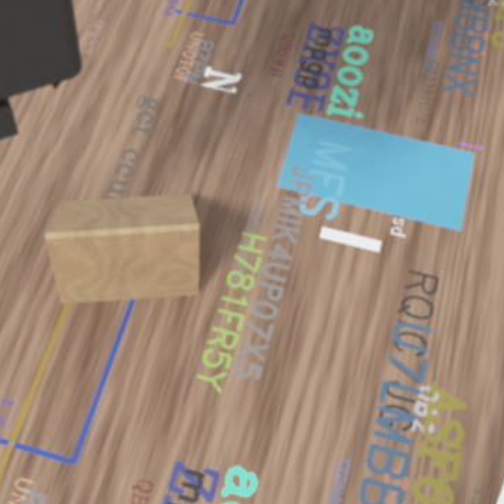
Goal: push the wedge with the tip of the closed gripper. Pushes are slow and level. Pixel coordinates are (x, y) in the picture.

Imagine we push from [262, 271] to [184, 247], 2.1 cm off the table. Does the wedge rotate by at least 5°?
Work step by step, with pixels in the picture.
In the picture, it goes mostly left.
The center of mass is at [126, 241]. Projected to the push's height, it's at [124, 229].
The push's line passes through the center of mass.
Pushing left, through the center of mass, slides it with almost no turn.
Answer: No
